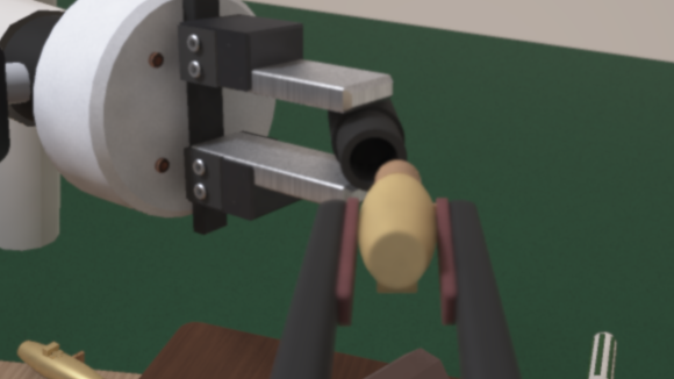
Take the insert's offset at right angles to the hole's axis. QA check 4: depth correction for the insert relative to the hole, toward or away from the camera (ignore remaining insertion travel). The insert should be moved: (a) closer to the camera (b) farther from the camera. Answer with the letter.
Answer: a
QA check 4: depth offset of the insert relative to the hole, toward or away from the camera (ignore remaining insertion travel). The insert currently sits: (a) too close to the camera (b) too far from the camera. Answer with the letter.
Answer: b
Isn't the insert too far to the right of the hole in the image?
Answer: Yes
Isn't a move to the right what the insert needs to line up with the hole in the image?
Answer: No
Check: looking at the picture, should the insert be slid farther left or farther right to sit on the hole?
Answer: Farther left
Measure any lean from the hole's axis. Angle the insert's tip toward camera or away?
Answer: toward
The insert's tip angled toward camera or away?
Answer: away
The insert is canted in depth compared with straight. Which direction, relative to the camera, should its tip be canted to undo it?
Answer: Toward the camera
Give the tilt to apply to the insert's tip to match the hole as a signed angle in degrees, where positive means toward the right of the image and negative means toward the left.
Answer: -3°
